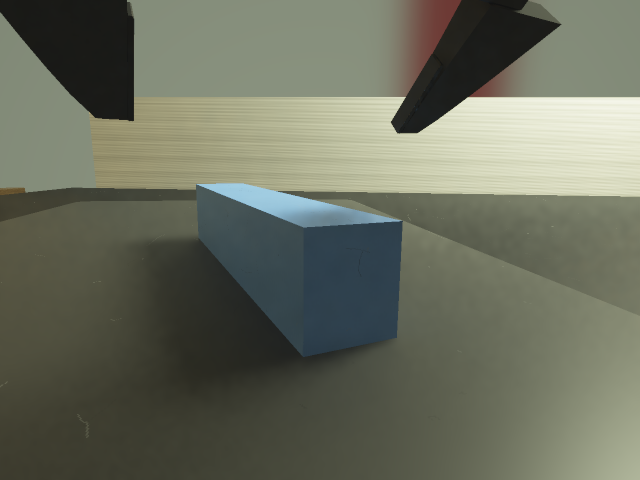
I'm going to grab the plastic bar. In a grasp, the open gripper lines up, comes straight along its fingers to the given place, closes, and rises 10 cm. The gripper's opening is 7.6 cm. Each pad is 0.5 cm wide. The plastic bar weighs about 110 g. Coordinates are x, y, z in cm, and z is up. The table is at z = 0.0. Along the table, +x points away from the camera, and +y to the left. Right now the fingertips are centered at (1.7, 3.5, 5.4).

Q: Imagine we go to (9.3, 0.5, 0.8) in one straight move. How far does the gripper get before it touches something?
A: About 5.1 cm
